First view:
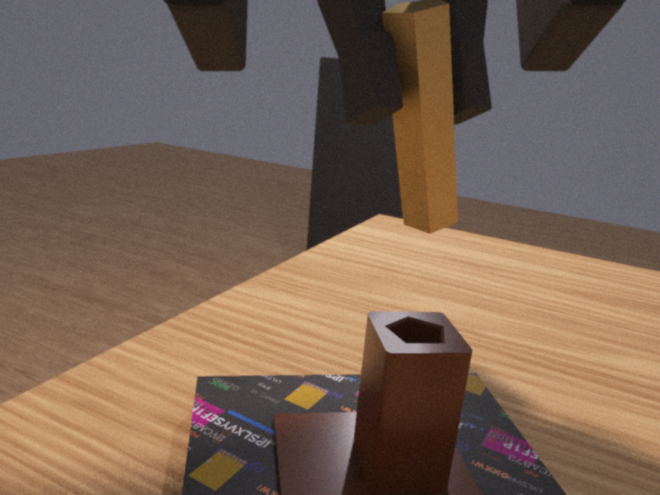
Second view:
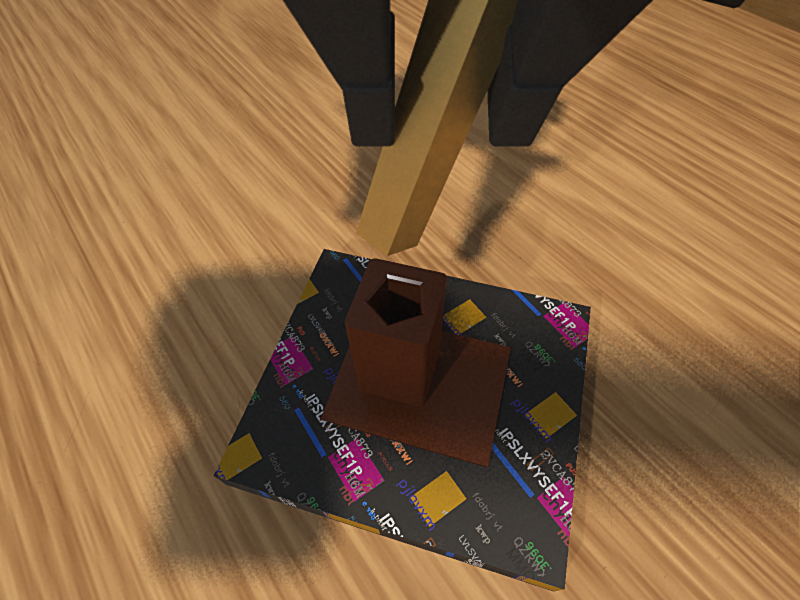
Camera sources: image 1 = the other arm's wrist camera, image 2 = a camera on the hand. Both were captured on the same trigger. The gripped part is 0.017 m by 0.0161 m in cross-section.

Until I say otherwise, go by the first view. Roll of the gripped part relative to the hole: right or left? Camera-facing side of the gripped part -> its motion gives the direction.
right
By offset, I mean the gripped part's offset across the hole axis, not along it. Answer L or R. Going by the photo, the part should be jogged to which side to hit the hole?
R
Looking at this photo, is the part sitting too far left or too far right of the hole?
It's sitting too far left.
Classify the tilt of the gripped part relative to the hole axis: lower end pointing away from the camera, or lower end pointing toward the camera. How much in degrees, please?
16° away
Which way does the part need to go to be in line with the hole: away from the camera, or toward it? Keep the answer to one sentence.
It needs to go toward the camera.
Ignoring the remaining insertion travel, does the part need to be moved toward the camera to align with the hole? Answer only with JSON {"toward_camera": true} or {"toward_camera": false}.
{"toward_camera": true}
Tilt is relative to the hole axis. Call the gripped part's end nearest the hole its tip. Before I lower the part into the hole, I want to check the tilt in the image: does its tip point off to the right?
Yes
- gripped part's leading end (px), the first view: [430, 219]
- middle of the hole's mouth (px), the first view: [417, 330]
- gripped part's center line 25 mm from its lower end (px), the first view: [425, 146]
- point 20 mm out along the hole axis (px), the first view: [425, 275]
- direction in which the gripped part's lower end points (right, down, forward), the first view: [0.16, 0.84, 0.52]
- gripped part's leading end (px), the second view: [386, 232]
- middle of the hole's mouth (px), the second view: [397, 298]
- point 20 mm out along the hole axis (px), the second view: [395, 262]
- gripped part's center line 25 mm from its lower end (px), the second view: [416, 154]
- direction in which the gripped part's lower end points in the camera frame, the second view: [-0.28, 0.62, 0.73]
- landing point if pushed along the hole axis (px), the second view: [391, 308]
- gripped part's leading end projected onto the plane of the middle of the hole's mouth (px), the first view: [415, 325]
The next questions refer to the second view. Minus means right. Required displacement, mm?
-2 mm
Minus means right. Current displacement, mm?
2 mm
